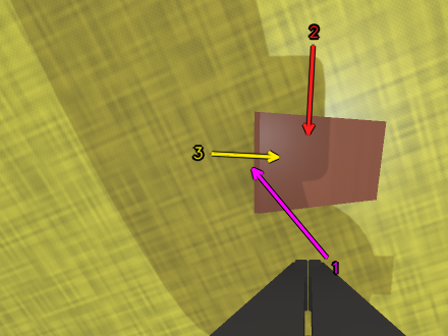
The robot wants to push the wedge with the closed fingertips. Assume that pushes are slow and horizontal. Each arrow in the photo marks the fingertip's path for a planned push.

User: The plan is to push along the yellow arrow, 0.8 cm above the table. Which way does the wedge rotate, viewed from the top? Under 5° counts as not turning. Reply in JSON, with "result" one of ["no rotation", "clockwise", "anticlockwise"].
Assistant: {"result": "no rotation"}
